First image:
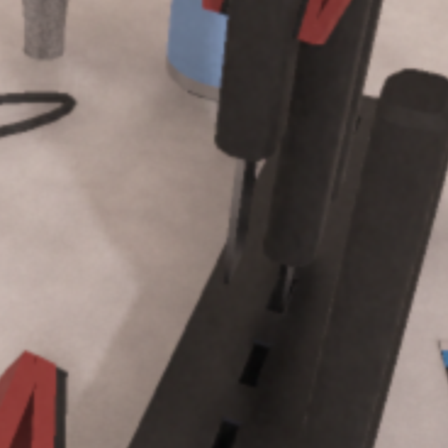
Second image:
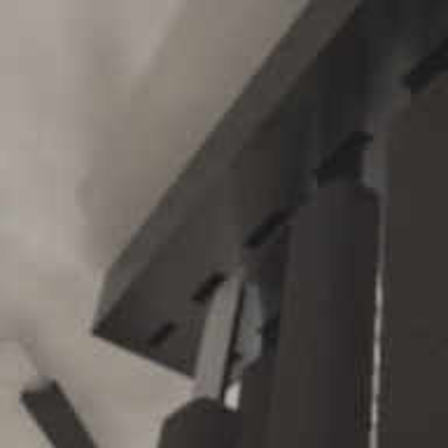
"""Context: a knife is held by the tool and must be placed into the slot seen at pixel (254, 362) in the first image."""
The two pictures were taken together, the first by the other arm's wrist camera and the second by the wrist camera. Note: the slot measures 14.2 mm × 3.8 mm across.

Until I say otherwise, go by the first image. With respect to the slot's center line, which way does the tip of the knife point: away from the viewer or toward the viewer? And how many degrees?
2 degrees away

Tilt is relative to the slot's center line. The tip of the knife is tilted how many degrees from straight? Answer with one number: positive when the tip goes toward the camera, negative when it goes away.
-2°

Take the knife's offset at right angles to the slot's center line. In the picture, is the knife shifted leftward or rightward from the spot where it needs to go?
It's shifted leftward.

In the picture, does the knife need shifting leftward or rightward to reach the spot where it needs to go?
It needs shifting rightward.

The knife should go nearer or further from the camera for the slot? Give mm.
Nearer, 5.2 mm.

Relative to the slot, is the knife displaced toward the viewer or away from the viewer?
Away from the viewer

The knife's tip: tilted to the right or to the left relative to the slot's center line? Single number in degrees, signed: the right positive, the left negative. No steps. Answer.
1

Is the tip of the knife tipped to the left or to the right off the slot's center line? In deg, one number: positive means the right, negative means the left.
1

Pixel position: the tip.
(233,269)

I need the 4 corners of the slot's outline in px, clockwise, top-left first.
(254,340), (270,345), (254,385), (238,380)

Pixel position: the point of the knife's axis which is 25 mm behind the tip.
(244,179)

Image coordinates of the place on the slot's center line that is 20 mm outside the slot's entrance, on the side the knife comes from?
(266,297)

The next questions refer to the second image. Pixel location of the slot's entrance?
(266,231)

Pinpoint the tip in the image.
(231,278)

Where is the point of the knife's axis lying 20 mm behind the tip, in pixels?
(216,353)

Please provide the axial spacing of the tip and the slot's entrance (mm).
21.9

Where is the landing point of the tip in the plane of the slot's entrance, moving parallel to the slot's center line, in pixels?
(243,205)

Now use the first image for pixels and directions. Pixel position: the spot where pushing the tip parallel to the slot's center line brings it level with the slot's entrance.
(221,341)
